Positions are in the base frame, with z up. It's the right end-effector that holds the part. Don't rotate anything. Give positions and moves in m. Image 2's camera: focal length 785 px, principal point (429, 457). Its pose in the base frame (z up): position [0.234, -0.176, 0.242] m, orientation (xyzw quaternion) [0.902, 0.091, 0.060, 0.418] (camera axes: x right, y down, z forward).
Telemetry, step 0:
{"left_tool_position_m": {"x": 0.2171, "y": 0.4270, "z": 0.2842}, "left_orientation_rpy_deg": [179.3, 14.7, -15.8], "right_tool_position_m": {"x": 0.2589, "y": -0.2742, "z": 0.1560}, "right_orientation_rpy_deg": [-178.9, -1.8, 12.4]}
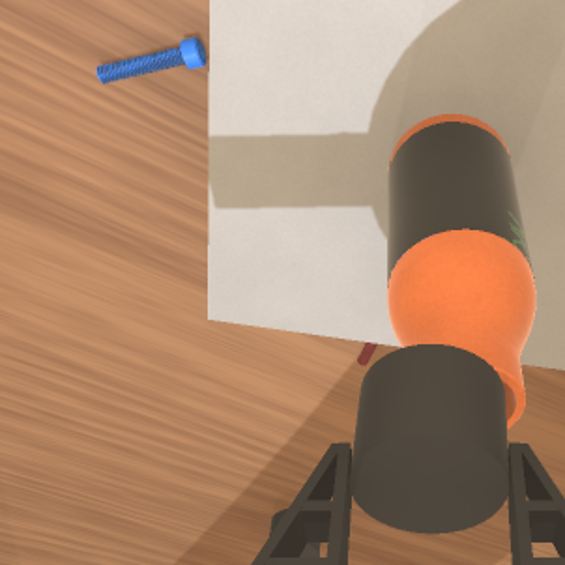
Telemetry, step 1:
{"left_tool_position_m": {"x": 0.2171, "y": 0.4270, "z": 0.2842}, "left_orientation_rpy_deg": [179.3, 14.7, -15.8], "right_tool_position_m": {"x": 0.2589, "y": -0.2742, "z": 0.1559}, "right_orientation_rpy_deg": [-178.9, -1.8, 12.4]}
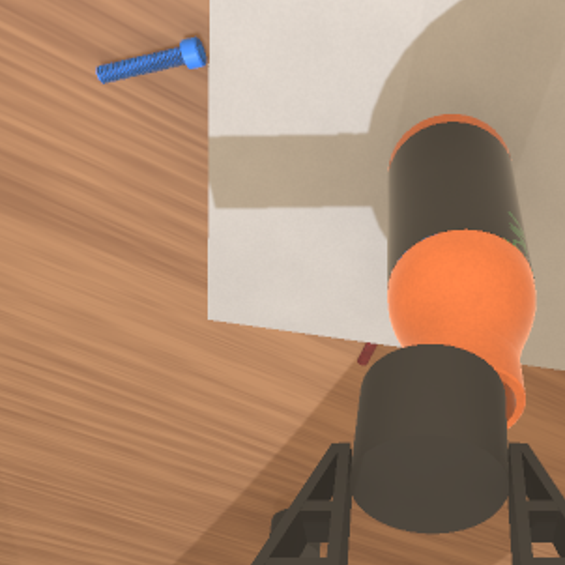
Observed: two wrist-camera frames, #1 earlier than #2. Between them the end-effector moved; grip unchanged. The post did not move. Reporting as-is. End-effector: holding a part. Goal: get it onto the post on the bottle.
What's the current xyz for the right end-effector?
{"x": 0.2589, "y": -0.2742, "z": 0.1559}
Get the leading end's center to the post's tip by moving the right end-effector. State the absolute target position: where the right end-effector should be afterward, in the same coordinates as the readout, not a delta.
{"x": 0.2670, "y": -0.2771, "z": 0.1539}
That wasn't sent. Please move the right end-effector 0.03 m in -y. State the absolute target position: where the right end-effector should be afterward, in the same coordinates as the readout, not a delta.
{"x": 0.2589, "y": -0.3042, "z": 0.1559}
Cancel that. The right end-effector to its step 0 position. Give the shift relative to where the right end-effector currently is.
{"x": 0.0000, "y": 0.0000, "z": 0.0001}
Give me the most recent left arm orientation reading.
[179.3, 14.7, -15.8]
